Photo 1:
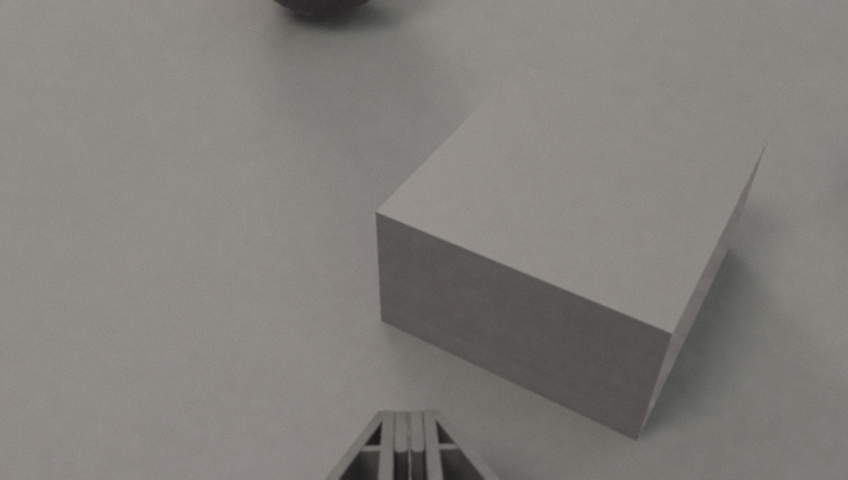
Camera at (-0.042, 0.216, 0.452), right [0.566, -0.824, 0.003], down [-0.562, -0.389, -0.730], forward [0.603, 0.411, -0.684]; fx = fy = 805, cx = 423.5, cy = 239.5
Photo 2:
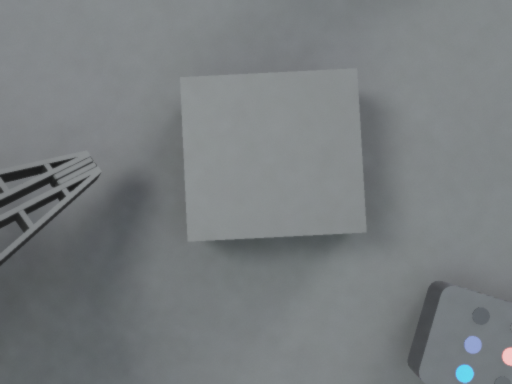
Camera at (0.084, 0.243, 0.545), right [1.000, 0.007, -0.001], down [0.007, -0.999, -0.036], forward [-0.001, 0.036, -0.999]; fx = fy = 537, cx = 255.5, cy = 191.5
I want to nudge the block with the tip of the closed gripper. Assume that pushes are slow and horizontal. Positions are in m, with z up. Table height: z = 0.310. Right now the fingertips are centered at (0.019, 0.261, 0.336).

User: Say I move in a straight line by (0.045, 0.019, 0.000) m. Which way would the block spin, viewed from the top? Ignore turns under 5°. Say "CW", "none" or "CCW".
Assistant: CW

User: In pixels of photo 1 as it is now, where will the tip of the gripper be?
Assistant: (461, 238)

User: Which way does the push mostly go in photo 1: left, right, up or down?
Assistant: up

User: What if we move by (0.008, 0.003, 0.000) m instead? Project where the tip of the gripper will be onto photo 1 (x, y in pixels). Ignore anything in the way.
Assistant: (421, 393)

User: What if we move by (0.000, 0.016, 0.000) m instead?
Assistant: (334, 389)

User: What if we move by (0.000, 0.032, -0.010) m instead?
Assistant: (271, 384)

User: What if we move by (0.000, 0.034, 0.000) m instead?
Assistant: (258, 344)
